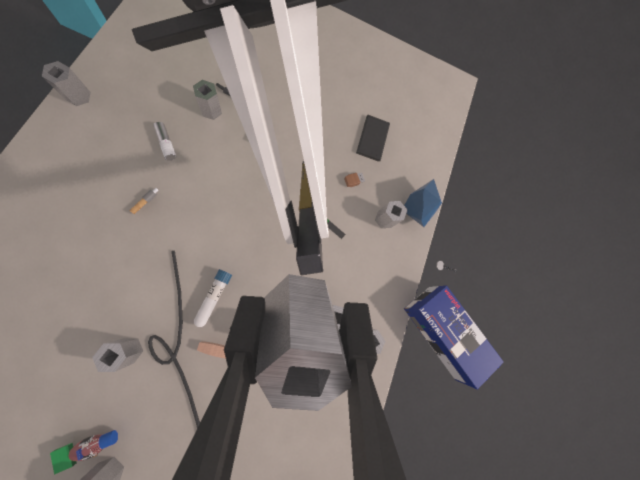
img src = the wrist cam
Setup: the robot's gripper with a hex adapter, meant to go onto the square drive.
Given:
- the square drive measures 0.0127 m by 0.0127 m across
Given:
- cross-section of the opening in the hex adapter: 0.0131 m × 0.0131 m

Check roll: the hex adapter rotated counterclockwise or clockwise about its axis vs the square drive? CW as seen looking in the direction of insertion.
Clockwise
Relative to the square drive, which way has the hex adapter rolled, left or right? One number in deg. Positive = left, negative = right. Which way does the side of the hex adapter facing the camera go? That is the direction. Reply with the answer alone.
-25
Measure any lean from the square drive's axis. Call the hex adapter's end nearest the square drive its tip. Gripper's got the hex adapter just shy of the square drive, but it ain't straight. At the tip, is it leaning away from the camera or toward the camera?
Away
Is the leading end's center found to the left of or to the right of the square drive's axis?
Left
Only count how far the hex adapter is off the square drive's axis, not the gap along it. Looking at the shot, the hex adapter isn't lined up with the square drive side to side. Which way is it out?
Left
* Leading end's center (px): [299, 302]
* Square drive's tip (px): [309, 266]
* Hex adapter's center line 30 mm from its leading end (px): [303, 357]
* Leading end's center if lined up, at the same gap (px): [309, 302]
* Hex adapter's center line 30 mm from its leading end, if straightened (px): [296, 365]
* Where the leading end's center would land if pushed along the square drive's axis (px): [301, 265]
